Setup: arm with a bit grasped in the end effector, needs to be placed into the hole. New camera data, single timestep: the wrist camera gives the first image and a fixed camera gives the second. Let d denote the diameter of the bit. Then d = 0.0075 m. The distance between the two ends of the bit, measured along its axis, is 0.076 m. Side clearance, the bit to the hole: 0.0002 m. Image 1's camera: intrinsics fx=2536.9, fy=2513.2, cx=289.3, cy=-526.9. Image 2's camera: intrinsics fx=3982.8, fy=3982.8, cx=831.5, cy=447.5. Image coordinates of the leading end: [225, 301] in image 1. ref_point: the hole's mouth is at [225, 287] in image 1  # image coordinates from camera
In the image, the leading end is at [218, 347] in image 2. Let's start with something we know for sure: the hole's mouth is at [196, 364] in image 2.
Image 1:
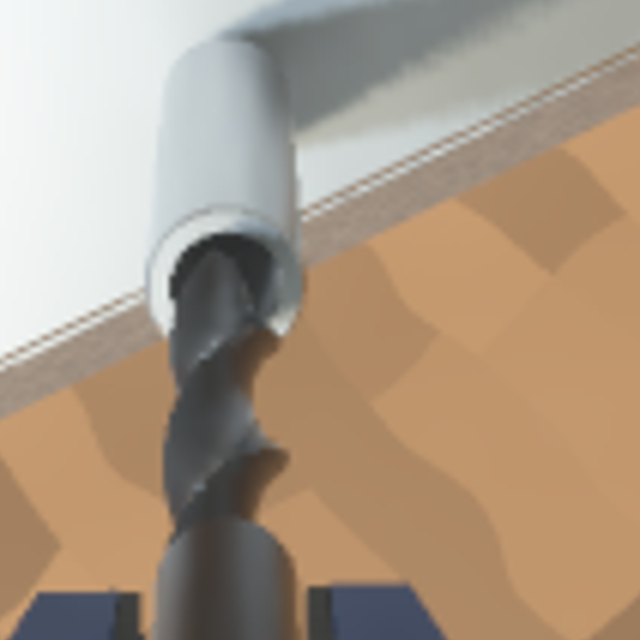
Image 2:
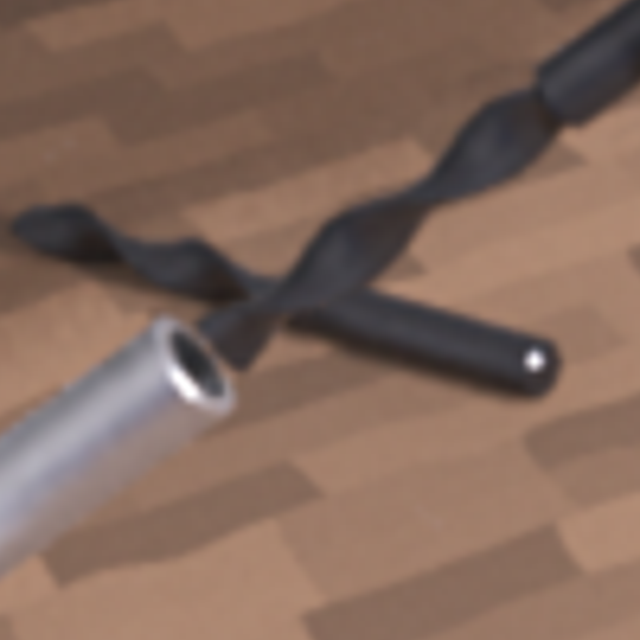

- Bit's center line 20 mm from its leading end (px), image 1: [225, 415]
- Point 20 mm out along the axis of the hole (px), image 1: [225, 397]
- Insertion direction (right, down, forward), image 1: [-0.03, -0.03, 1.00]
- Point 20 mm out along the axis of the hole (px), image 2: [353, 248]
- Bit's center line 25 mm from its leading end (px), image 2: [415, 202]
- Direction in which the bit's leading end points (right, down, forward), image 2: [-0.80, 0.55, 0.25]
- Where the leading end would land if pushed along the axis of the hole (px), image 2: [196, 364]
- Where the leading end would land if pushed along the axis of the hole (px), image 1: [225, 287]
